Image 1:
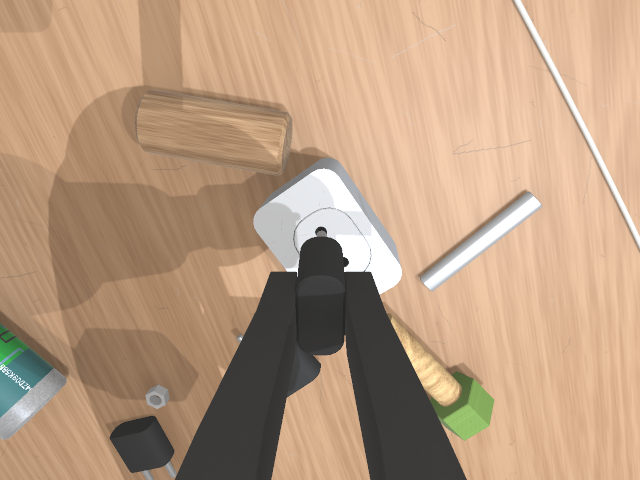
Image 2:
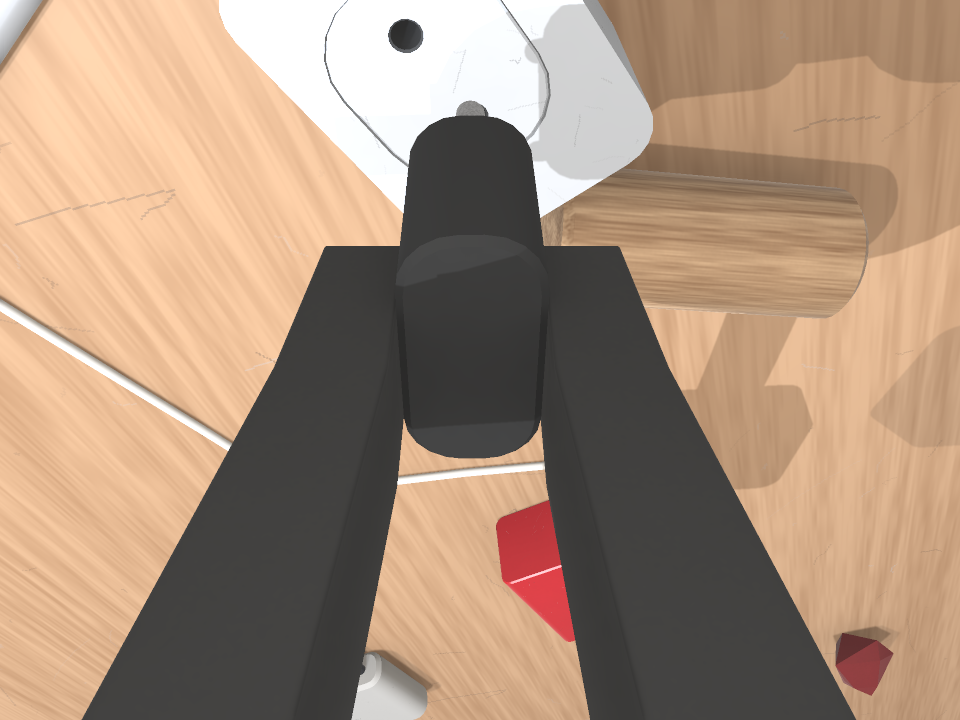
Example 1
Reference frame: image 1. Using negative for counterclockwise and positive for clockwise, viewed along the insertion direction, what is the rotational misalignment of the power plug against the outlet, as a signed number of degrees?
+36°
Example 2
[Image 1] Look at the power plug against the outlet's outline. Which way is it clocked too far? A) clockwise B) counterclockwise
A
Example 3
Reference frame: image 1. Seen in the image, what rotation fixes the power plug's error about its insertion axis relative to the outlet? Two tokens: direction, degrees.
anticlockwise 36
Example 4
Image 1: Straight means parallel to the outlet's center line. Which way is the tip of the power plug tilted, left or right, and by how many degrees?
Left, 5 degrees
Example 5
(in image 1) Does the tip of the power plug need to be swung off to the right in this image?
Yes.
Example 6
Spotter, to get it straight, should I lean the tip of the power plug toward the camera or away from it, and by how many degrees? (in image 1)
Away from the camera, 5°
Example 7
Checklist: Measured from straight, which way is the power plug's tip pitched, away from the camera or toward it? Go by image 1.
The tip is pitched 5° toward the camera.
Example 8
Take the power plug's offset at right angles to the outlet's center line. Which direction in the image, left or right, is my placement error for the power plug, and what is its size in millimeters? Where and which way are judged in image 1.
Left, 4.3 mm
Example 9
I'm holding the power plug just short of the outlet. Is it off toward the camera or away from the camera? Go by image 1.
It's off toward the camera.
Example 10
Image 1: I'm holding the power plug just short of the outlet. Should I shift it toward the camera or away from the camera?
I should shift it away from the camera.
